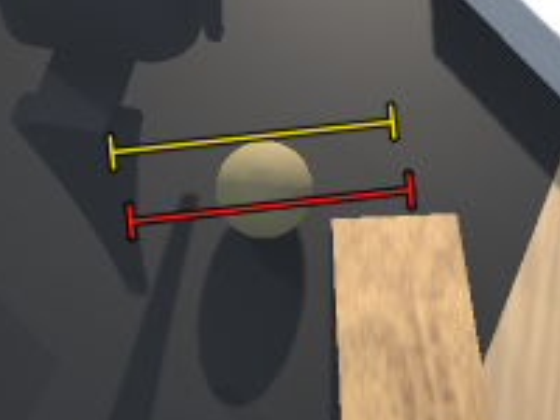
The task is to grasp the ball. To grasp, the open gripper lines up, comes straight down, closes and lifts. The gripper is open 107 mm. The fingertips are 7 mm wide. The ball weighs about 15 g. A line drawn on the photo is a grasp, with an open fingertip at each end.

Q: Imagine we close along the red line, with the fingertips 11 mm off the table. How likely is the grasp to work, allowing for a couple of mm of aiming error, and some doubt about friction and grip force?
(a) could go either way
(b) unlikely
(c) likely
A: c
